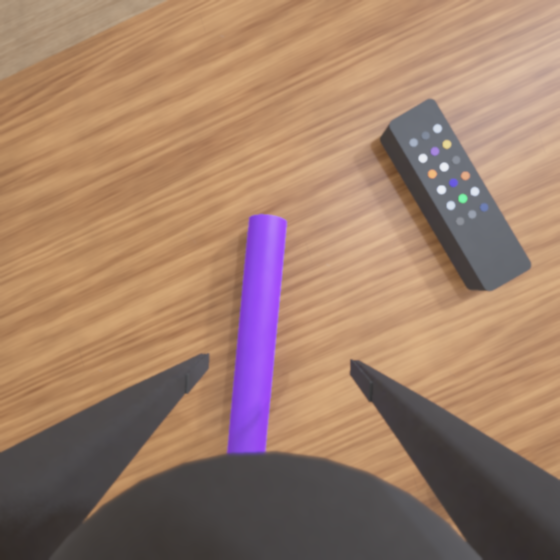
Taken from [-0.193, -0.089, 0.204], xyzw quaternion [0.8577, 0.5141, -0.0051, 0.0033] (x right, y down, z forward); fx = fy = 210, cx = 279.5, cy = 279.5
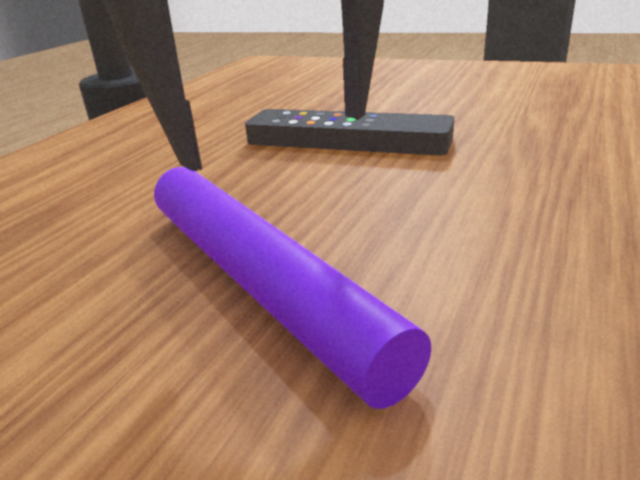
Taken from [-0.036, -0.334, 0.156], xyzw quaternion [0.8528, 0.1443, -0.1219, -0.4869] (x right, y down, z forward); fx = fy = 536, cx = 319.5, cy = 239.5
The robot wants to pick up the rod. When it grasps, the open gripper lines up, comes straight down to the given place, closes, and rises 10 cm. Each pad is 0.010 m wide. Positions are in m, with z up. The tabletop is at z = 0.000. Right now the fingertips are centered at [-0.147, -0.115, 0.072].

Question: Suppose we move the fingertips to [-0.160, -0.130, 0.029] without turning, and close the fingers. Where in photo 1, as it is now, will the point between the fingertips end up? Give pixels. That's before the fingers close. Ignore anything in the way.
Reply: [258, 337]

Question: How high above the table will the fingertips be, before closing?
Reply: 0.029 m

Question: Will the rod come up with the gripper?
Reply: No.

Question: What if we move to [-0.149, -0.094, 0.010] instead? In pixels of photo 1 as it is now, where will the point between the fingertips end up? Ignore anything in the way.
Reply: [300, 324]

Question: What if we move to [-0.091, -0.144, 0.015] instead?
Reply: [281, 408]

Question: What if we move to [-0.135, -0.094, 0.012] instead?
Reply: [307, 337]
